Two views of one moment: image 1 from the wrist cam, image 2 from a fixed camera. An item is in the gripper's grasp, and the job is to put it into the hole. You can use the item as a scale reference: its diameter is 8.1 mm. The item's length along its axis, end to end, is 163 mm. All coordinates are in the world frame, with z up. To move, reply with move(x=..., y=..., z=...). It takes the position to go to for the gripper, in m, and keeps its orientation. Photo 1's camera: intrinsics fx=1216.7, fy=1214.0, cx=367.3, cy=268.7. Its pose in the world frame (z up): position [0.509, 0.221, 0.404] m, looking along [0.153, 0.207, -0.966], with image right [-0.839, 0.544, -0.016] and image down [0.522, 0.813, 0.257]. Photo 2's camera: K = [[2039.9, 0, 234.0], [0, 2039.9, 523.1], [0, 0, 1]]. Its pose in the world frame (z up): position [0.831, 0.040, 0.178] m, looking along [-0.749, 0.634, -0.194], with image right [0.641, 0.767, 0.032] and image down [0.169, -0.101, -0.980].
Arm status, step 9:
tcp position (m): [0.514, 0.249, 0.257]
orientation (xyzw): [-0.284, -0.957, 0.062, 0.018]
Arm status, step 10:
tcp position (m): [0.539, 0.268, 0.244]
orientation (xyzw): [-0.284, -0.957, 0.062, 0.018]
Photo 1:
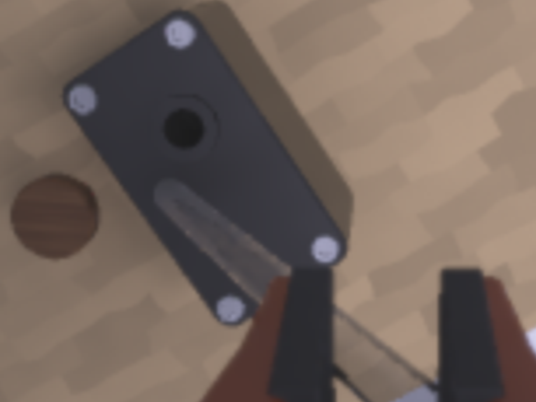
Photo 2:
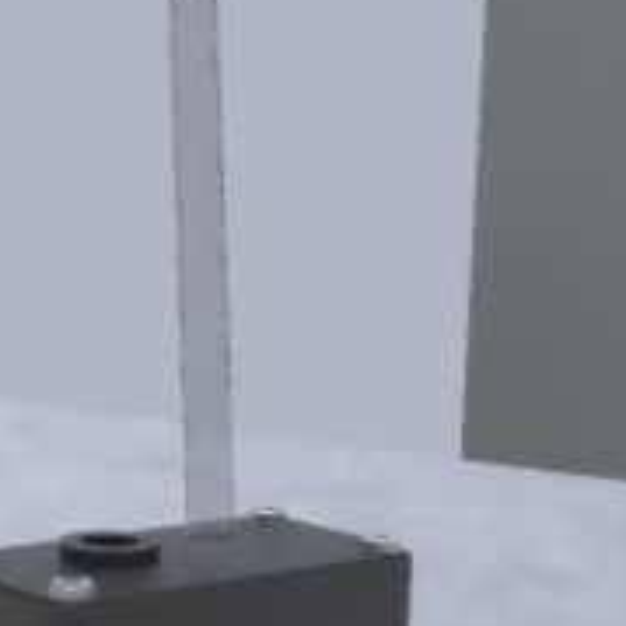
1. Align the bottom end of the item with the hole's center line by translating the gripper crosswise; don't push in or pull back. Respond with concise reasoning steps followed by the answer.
Now at [0.539, 0.268, 0.244]
Move by [-0.012, -0.011, 0.000]
x: 0.539 - 0.012 = 0.527
y: 0.268 - 0.011 = 0.257
z: 0.244 + 0.000 = 0.244
Answer: move(x=0.527, y=0.257, z=0.244)
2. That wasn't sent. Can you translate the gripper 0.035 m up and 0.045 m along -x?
move(x=0.494, y=0.268, z=0.279)
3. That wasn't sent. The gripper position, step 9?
[0.514, 0.249, 0.257]
